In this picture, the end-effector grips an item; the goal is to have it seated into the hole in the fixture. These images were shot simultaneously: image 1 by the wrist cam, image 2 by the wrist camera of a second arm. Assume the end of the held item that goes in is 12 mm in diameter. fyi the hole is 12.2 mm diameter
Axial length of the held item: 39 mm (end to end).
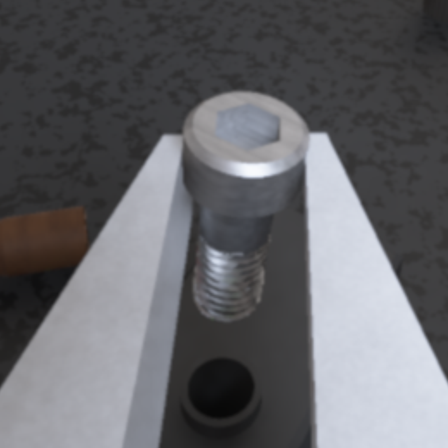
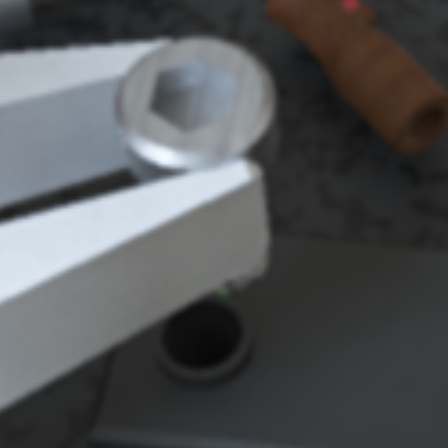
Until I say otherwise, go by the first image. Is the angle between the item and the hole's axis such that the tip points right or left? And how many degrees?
left, 4 degrees
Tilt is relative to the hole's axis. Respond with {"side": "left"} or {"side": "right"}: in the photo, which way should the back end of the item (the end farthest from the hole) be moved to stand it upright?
{"side": "left"}
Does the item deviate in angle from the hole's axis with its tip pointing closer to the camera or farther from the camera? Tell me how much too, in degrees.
farther, 2 degrees
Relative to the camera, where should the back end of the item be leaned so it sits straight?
Away from the camera
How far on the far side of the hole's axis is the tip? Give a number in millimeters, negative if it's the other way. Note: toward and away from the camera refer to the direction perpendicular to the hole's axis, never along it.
6
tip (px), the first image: (226, 295)
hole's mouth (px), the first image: (221, 387)
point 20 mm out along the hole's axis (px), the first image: (221, 315)
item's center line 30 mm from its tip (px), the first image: (242, 169)
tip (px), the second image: (227, 256)
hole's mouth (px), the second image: (202, 334)
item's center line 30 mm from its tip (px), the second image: (202, 136)
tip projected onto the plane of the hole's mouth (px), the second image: (239, 324)
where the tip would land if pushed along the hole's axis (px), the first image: (225, 359)
